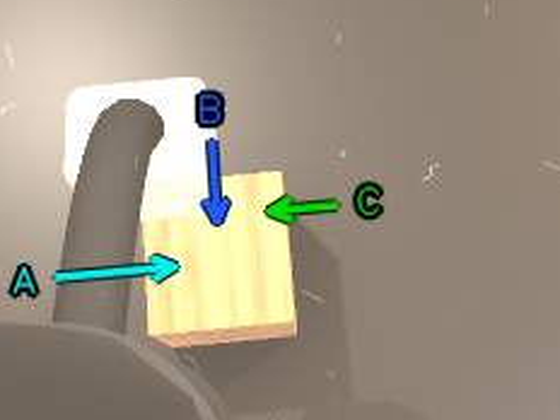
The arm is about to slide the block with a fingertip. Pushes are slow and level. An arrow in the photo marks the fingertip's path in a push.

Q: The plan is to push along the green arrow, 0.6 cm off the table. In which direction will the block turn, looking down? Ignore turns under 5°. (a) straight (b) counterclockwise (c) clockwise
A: b
